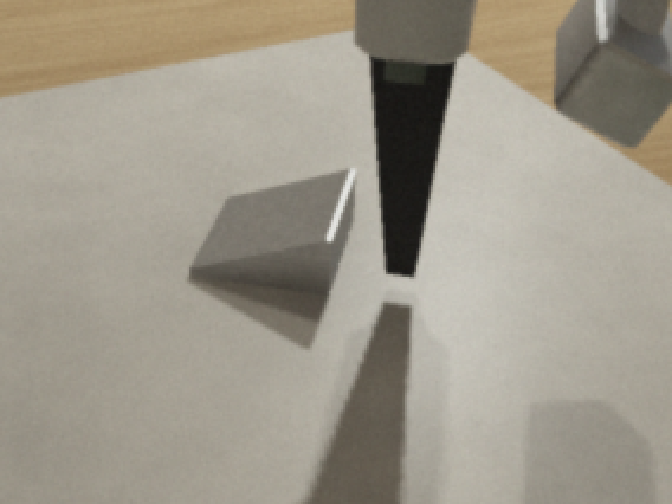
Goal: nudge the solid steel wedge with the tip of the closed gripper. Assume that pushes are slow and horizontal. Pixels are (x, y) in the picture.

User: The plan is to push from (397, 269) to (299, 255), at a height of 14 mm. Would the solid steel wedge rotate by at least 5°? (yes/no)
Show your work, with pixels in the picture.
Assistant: In the picture, it goes mostly left.
The center of mass is at (292, 231). Projected to the push's height, it's at (292, 218).
The push's line passes below the center of mass.
Pushing left, below the center of mass, turns it clockwise.
Answer: yes
